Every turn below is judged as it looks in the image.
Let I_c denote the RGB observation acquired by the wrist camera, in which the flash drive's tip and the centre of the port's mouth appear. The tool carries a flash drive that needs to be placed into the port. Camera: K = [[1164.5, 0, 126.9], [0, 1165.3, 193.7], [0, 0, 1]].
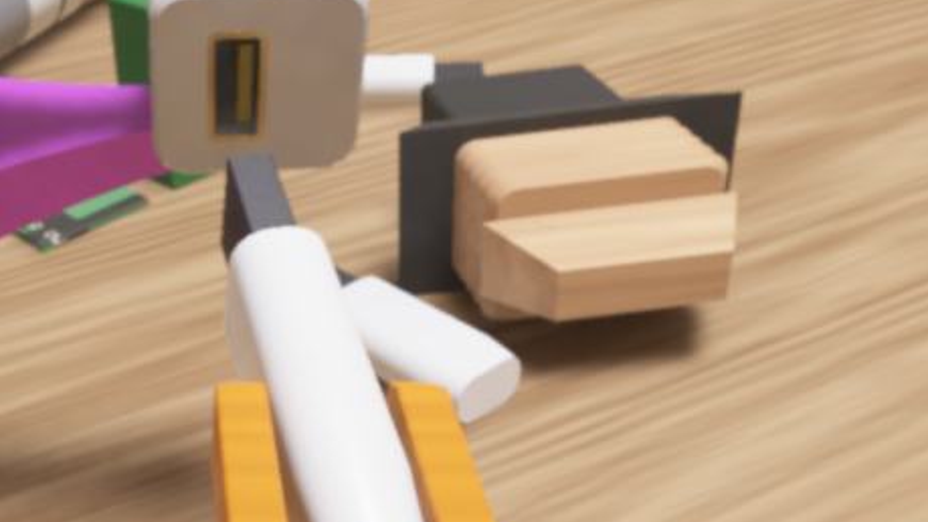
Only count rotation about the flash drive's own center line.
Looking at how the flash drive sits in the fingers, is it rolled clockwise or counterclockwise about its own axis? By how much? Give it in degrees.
0°
